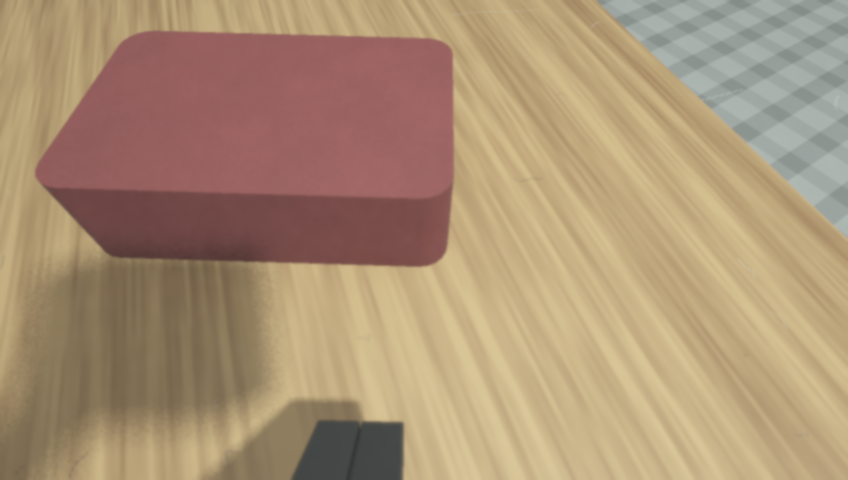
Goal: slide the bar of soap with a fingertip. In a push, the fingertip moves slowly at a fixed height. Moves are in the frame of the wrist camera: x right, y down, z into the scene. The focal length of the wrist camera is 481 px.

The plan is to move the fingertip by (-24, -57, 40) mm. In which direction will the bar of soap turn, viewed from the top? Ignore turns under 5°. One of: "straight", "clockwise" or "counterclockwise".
straight

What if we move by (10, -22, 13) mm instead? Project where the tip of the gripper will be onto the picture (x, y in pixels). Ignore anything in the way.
(420, 330)
